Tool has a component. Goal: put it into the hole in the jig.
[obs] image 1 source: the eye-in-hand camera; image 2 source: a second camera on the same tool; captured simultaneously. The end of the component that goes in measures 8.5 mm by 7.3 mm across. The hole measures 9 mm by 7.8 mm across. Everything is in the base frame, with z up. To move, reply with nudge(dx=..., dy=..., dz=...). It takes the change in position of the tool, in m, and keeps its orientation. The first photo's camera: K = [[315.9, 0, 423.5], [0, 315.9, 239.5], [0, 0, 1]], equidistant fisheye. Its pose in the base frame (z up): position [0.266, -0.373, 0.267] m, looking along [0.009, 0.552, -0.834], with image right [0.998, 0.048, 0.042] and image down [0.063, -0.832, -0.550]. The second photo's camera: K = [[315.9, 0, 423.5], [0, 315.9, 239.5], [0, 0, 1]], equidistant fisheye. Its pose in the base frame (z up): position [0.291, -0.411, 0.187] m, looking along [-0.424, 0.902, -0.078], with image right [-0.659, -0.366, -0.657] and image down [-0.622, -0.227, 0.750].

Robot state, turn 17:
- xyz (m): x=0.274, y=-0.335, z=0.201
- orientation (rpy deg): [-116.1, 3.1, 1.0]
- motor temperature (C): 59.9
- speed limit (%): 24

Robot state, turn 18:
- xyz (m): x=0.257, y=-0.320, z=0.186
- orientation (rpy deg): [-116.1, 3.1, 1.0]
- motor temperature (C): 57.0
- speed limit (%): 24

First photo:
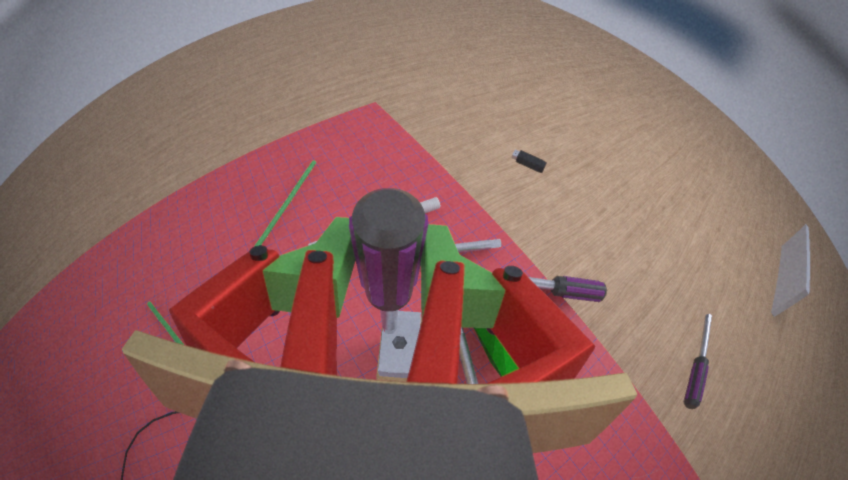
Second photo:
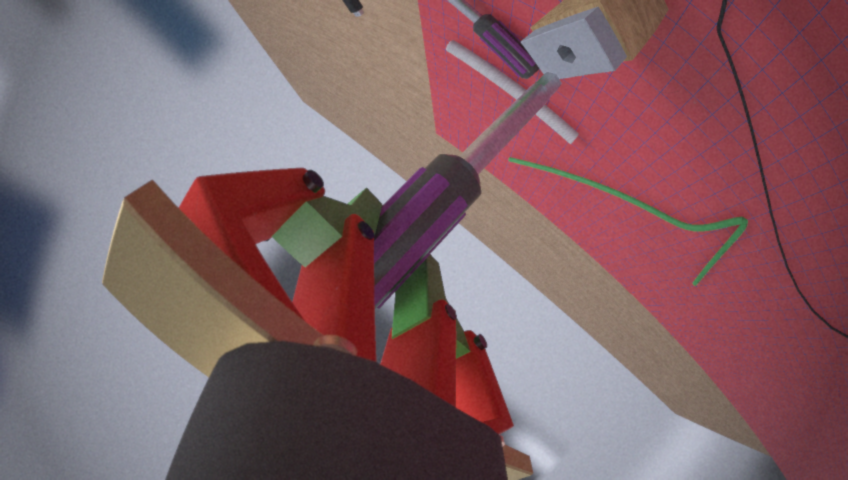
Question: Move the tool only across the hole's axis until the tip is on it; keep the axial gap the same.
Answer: nudge(dx=0.006, dy=-0.005, dz=0.000)
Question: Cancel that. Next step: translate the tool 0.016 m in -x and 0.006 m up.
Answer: nudge(dx=-0.016, dy=0.000, dz=0.006)
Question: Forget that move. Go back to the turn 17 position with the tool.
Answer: nudge(dx=0.017, dy=-0.015, dz=0.015)
